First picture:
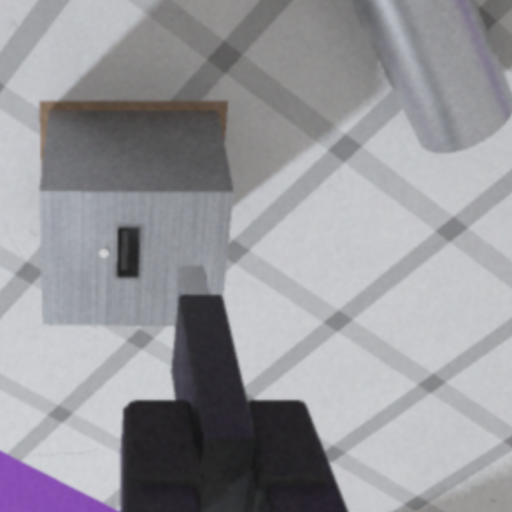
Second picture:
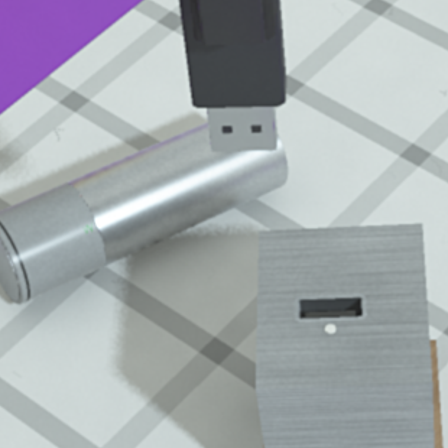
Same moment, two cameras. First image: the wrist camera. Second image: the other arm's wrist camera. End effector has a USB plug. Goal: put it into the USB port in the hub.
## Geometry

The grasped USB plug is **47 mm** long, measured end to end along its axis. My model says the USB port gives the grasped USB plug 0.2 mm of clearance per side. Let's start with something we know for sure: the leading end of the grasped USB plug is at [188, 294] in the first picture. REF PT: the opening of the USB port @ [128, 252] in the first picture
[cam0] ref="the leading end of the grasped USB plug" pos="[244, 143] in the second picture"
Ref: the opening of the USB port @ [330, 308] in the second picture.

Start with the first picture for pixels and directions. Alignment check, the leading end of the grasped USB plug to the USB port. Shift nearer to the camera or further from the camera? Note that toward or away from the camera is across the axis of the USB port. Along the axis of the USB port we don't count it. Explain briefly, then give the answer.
The first picture: tip at [188, 294], USB port at [128, 252]
The second picture: tip at [244, 143], USB port at [330, 308]
Let g be the gap along the axis, d the offset away from the first picture's camera, and s the offset to the right in the first picture
s ≈ 10.9 mm
In the first picture it looks 7.6 mm out along the axis: 0.51 g + 0.86 d - 0.04 s = 7.6
In the second picture it looks 31.3 mm out along the axis: 0.63 g + 0.03 d + 0.78 s = 31.3
Solving: g = 36.8 mm, d = -12.5 mm
=> further

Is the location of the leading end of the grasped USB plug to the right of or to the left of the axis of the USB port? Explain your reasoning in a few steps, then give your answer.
Tip at [188, 294], USB port at [128, 252]
Gap along the axis ≈ 37.0 mm
Pushed straight in, it lands at [178, 195]
Its miss has a component of 53.0 px to the right
Scale that way ≈ 4.85 px/mm
Offset = 53.0 / 4.85 = 10.9 mm
=> right

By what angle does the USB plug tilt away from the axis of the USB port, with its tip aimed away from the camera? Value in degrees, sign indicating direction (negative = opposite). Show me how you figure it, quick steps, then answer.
If it were straight, the USB plug would be seen about 33° from end-on
It's seen about 34° from end-on
Its rear end leans 34 - 33 = 1° further from the camera, so its tip points nearer to the camera
=> -1

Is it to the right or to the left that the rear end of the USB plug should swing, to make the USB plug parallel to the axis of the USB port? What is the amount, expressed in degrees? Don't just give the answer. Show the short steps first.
Tip at [188, 294]
30 mm back along its center line: [209, 402]
If it were straight, that would be at [199, 399]
The difference has a component of 9.7 px to the right
At about 6.57 px/mm, that's 9.7 / 6.57 = 1.5 mm
Its rear end leans asin(1.5 / 30) = 3° that way, so its tip points to the left
=> 3 deg left
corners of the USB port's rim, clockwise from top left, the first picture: [117, 226], [141, 226], [139, 277], [116, 277]
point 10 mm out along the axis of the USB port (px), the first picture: [129, 277]
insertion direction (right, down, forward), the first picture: [0.05, -0.63, 0.78]
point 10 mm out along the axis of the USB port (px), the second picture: [327, 275]
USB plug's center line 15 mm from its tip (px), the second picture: [238, 82]
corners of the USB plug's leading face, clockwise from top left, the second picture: [212, 136], [277, 134], [277, 151], [211, 152]
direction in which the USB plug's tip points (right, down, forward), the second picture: [0.11, 0.71, 0.70]
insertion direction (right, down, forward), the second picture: [0.13, 0.67, 0.73]
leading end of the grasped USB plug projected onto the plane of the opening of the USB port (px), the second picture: [262, 272]
